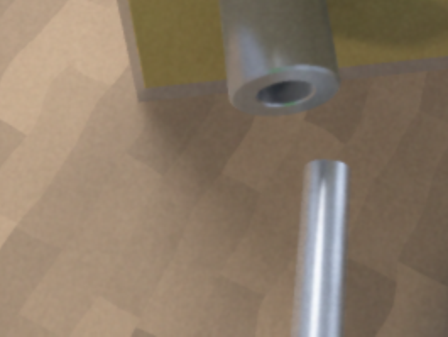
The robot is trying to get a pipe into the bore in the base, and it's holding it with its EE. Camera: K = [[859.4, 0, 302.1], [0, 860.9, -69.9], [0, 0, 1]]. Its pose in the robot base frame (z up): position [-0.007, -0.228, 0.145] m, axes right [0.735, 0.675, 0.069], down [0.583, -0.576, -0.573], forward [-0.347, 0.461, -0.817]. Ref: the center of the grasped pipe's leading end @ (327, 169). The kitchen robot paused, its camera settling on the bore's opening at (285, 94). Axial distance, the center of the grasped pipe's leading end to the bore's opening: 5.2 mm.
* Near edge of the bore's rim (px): (283, 82)
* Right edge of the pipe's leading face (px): (351, 170)
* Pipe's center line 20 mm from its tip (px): (318, 318)
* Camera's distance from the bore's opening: 11.4 cm
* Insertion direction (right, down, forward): [-0.15, -0.82, 0.56]
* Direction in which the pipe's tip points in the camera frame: [0.08, -0.78, 0.62]
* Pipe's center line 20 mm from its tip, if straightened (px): (353, 320)
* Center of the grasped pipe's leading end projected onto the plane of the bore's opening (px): (321, 134)

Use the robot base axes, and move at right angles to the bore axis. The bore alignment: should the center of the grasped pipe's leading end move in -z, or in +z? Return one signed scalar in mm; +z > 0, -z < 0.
+15.7

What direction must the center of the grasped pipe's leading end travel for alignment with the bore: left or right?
Left

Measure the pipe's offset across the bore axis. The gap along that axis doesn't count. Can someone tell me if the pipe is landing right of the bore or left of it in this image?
It's landing right of it.

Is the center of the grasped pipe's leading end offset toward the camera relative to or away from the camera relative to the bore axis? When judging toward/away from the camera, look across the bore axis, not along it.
Away

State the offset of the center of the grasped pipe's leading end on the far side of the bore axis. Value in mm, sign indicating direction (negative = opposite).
+16.4

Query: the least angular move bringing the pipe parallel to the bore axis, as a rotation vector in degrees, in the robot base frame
[2, 3, 13]

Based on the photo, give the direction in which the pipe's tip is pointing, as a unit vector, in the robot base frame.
[-0.61, 0.79, -0.06]

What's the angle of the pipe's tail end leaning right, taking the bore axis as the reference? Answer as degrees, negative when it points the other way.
-12.5

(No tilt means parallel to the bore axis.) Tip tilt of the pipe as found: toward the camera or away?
As found, the tip is tilted 5.1° away from the camera.

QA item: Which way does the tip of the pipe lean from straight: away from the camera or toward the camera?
The tip leans 5.1° away from the camera.
